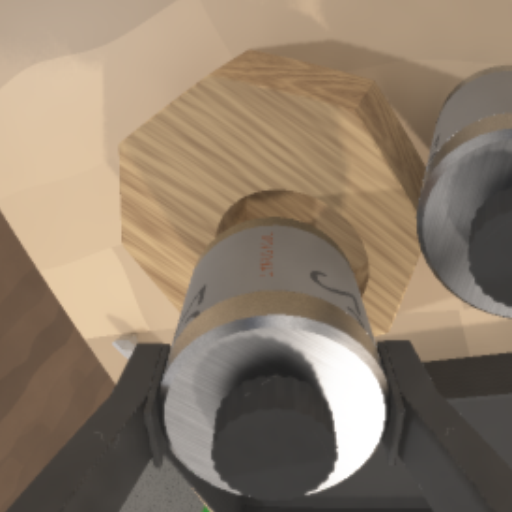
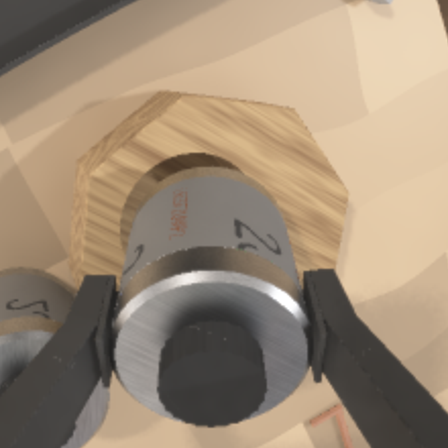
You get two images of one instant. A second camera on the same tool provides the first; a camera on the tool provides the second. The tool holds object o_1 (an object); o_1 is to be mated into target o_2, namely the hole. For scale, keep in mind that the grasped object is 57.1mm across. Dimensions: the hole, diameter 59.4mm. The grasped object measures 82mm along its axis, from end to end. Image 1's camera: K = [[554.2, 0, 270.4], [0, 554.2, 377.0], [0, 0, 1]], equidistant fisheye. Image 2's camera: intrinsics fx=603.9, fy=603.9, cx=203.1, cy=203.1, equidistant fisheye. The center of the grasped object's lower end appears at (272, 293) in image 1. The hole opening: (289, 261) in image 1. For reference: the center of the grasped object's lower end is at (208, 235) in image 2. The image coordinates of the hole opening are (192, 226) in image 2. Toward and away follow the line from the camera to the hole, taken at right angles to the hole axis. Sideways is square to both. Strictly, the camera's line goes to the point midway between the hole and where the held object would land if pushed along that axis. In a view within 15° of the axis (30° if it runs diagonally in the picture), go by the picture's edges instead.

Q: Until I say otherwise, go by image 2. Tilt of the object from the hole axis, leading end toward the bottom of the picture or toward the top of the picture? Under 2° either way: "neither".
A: Up
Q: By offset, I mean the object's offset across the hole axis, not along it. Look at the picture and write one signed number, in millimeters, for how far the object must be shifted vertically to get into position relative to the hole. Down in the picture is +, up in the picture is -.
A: +1 mm
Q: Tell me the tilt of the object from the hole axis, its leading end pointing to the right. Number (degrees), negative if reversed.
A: 18
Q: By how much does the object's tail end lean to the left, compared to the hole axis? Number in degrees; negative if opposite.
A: 18
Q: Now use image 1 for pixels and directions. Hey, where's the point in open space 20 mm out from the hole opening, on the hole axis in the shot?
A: (272, 293)
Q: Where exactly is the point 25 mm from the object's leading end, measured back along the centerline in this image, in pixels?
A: (273, 329)
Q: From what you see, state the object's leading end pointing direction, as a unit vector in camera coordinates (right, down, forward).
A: [0.00, -0.57, 0.82]
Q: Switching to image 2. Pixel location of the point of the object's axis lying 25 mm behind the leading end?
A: (209, 271)
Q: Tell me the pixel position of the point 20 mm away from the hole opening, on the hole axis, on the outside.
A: (209, 240)
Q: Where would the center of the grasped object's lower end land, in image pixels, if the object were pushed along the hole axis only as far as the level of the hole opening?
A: (193, 222)
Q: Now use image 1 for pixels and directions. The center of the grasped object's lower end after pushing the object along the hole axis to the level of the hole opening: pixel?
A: (288, 264)
